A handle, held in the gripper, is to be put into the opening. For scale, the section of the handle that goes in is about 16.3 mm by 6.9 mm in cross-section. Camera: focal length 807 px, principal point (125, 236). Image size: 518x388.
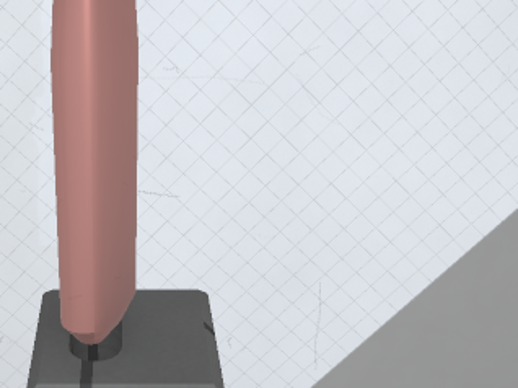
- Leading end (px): (99, 327)
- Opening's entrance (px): (96, 327)
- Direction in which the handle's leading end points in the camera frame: [0.00, 0.89, 0.46]
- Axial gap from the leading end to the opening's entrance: 0.2 mm
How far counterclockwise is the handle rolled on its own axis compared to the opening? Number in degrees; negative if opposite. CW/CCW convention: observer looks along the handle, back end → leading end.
-26
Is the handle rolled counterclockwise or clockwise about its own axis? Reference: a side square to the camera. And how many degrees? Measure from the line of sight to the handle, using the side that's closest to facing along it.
Clockwise, 28 degrees
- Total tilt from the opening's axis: 0 degrees
